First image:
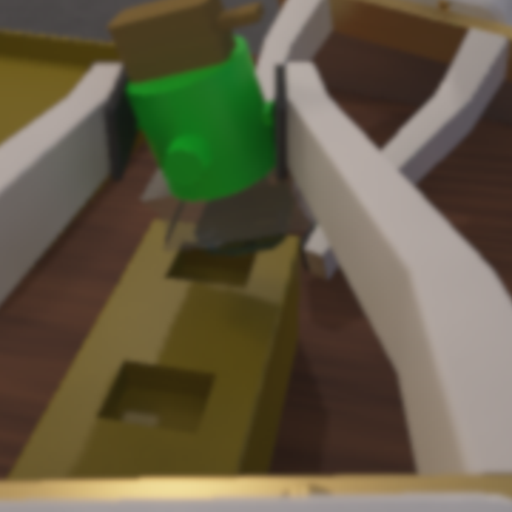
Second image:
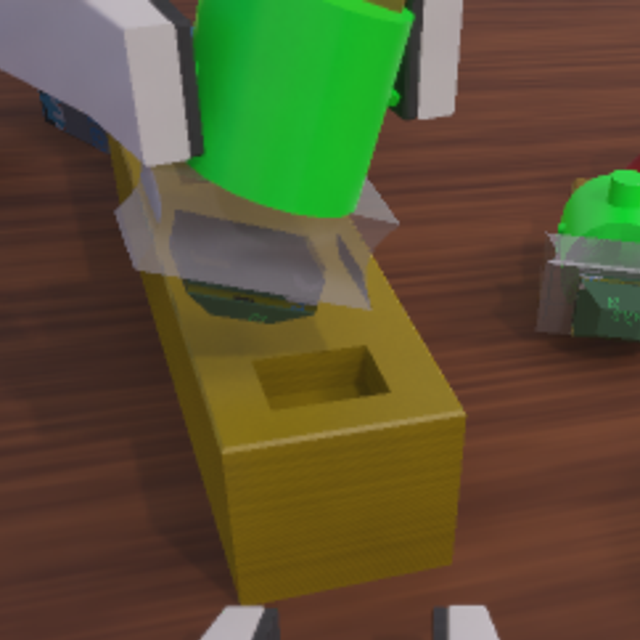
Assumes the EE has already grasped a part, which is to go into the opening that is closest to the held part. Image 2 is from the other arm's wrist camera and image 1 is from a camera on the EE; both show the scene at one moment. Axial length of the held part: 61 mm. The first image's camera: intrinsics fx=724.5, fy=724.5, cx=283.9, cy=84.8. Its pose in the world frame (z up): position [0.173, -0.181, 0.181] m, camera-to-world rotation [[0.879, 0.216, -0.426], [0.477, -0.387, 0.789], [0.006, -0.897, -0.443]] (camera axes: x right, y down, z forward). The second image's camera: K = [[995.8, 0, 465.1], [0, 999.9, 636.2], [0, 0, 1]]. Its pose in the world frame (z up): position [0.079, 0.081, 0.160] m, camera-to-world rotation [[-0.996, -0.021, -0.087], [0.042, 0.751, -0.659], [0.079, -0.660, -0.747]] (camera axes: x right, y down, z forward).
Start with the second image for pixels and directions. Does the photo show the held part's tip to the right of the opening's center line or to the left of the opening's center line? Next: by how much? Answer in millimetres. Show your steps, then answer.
Lower end at [235, 308], opening at [320, 376]
Gap along the axis ≈ 11.8 mm
Pushed straight in, it lands at [242, 371]
Its miss has a component of 78.1 px to the left
Scale that way ≈ 6.0 px/mm
Offset = 78.1 / 6.0 = 13.0 mm
So: 13.0 mm left
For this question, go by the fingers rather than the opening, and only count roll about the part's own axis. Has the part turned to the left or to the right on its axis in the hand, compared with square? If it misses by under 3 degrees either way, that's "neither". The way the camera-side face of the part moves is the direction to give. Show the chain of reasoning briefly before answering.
Across its lower end, its midline runs from [205, 303] to [264, 313]
Square in the fingers, that would run from [207, 306] to [262, 310]
So it's rolled about 11° to the left
So: Left
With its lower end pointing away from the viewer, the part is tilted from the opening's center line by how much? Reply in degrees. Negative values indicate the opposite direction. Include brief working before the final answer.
If it were straight, the part would be seen about 59° from end-on
It's seen about 64° from end-on
Its tail end leans 64 - 59 = 5° away from the viewer, so its lower end points toward the viewer
So: -5
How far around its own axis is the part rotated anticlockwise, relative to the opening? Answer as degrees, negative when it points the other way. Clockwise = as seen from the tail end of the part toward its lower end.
1
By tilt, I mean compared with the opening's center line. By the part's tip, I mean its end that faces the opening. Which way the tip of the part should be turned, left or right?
It should be turned to the right.
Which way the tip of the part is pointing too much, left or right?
It points too much to the left.
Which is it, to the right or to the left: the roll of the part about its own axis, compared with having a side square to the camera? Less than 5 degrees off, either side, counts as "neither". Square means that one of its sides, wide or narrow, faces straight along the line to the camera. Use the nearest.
Right
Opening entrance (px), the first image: [212, 263]
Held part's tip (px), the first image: [256, 243]
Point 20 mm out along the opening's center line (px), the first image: [209, 197]
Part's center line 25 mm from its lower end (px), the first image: [220, 154]
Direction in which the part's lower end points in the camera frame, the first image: [0.30, 0.87, 0.38]
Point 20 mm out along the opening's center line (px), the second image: [316, 265]
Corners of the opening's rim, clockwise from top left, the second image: [251, 360], [366, 345], [391, 392], [271, 411]
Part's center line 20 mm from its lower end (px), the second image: [265, 185]
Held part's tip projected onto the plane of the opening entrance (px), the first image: [256, 282]
